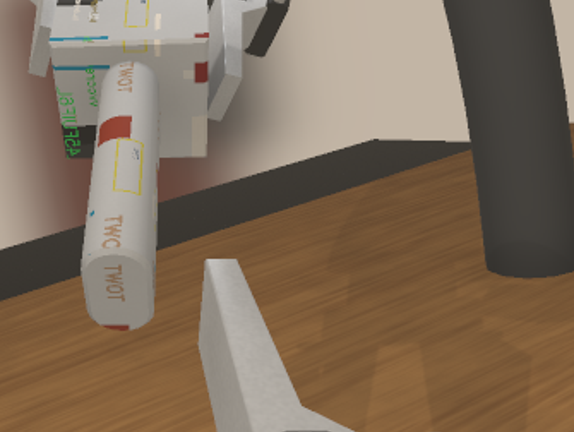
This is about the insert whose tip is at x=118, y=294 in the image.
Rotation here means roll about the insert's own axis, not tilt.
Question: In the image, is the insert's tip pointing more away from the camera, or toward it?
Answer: toward
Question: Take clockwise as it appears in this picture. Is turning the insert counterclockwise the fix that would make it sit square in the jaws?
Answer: no
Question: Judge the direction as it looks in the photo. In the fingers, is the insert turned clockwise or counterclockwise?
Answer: counterclockwise
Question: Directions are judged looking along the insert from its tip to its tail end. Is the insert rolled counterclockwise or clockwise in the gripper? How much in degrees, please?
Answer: counterclockwise, 19°
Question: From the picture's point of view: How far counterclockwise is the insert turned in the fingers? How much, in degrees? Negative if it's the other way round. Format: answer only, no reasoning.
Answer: 19
